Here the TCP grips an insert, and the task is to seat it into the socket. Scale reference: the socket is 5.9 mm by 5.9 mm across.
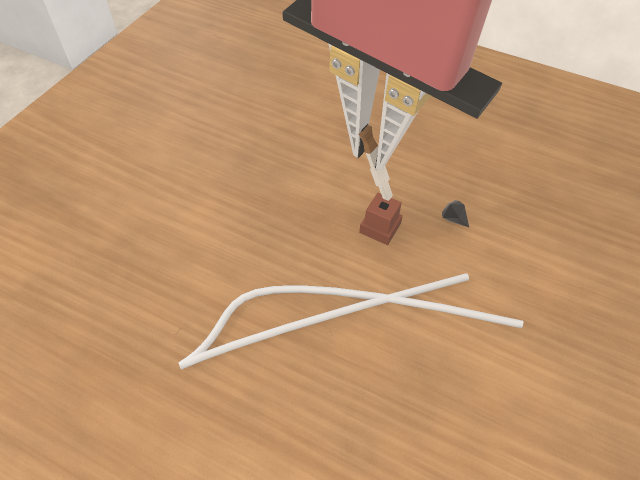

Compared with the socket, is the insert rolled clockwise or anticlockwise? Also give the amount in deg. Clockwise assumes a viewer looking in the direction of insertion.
Hard to tell from this view: somewhere between 21 degrees clockwise and 18 degrees anticlockwise. A closer look or another angle would help.

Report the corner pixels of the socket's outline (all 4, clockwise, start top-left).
[381, 201], [389, 204], [386, 210], [378, 207]

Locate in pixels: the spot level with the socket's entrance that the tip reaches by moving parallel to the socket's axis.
[386, 204]

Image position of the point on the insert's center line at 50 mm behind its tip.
[368, 140]

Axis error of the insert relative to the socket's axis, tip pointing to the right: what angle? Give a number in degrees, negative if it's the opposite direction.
19

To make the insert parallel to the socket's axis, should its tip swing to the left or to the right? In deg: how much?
Left, 19 degrees

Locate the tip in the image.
[387, 197]

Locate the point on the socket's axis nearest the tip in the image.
[385, 198]

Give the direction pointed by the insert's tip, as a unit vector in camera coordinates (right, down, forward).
[0.32, 0.60, 0.74]

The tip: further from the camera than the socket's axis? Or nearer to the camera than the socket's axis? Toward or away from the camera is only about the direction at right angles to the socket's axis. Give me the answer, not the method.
Further

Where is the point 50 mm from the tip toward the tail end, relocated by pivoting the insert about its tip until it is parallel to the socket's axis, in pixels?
[397, 140]

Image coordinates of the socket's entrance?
[384, 205]

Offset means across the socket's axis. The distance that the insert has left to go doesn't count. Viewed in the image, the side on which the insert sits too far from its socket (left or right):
Right

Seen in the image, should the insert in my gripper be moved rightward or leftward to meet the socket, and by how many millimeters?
Leftward, 1.5 mm

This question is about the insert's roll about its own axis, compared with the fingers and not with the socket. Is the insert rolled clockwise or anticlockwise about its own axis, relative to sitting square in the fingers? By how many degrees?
Can't tell exactly from this view: probably between 32 degrees clockwise and 7 degrees anticlockwise. A closer look or another angle would help.
